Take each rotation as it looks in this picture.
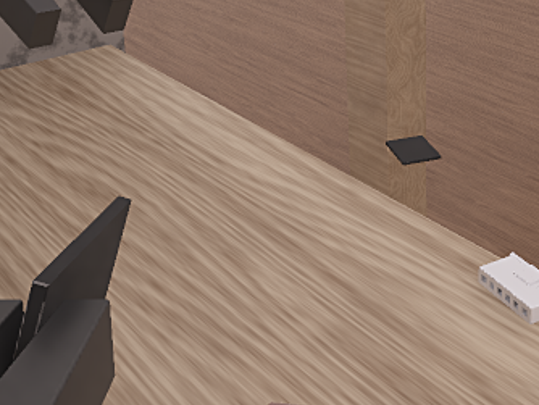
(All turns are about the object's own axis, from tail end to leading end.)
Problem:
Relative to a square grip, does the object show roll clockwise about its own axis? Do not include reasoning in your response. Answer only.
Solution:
Yes
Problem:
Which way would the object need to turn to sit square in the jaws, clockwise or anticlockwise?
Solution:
Anticlockwise
